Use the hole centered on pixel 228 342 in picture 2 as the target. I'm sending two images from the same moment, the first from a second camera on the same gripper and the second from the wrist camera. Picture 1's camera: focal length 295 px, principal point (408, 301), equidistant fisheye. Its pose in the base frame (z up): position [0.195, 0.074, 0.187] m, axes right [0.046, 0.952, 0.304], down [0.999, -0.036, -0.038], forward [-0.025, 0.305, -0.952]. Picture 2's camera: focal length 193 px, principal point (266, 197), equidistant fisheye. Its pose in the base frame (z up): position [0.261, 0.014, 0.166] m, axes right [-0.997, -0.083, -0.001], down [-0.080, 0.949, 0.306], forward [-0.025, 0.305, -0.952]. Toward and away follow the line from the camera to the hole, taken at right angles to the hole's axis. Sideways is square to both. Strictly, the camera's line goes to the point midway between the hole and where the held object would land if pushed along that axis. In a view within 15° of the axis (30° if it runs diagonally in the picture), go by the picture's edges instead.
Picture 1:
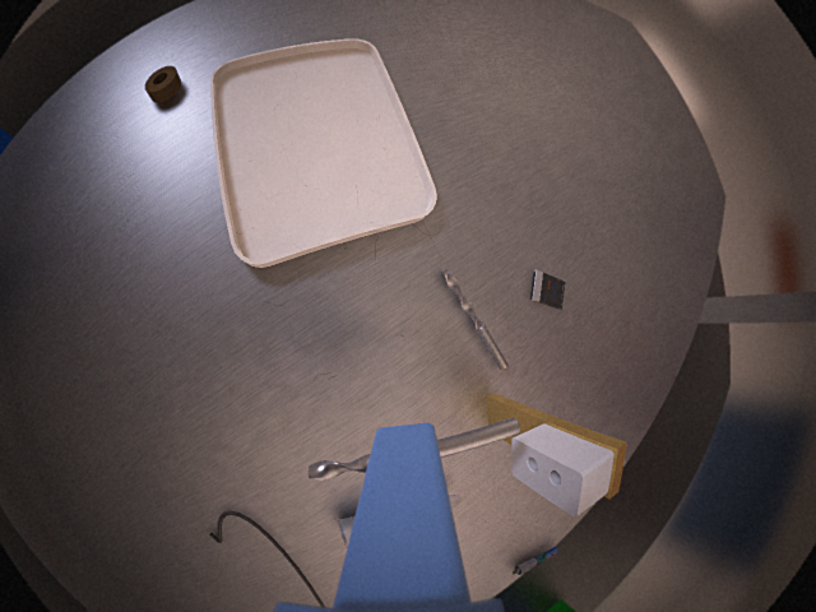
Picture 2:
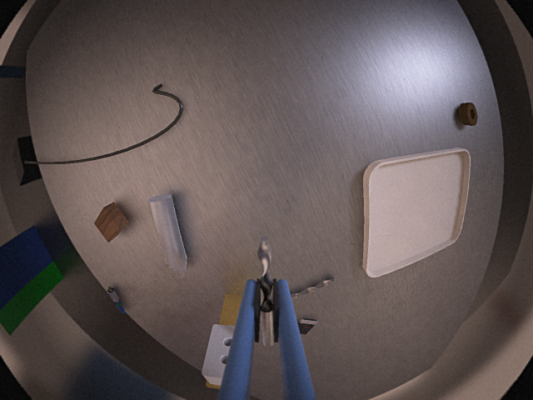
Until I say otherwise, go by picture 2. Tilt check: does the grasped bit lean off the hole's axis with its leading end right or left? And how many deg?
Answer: 0.7° left
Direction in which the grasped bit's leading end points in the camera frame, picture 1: [0.97, -0.15, 0.17]
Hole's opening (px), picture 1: (532, 464)
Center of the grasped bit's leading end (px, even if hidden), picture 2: (268, 343)
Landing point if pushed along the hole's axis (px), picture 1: (544, 413)
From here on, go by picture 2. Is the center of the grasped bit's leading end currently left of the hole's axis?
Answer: No
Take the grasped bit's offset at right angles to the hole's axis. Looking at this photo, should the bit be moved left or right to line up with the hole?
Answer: It should be moved left.
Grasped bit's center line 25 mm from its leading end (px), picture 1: (463, 442)
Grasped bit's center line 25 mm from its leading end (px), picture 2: (267, 322)
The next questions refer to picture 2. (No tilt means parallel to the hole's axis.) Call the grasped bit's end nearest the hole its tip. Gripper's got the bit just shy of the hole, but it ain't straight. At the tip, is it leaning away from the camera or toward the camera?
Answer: Toward
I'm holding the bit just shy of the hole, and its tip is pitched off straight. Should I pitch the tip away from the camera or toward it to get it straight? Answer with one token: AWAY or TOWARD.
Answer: AWAY
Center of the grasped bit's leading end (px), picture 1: (516, 425)
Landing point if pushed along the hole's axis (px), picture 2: (268, 352)
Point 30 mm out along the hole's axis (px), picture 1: (483, 487)
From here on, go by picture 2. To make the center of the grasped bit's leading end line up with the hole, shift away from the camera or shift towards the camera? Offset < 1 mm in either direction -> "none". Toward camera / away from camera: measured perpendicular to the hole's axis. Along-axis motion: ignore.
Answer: Away
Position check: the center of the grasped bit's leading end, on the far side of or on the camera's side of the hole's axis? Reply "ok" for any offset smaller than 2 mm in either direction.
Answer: Camera's side
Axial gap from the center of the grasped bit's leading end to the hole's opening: 16.8 mm
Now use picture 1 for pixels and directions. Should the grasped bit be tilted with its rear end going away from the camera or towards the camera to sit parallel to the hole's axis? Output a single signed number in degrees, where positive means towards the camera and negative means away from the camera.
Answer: 6.8
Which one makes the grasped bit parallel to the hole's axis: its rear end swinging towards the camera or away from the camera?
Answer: Towards
